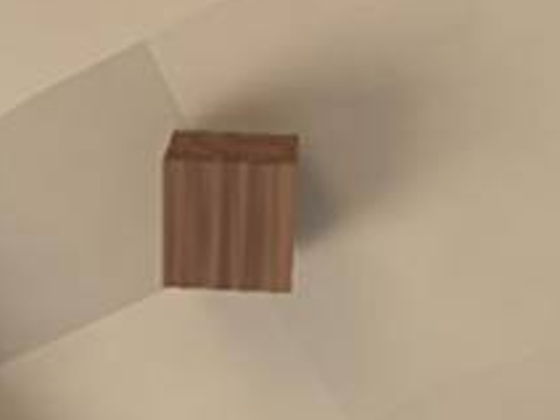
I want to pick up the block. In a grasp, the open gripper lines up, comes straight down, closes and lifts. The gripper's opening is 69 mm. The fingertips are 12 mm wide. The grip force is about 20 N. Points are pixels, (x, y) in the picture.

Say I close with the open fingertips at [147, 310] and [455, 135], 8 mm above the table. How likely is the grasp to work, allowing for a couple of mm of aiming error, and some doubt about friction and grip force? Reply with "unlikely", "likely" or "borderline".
borderline
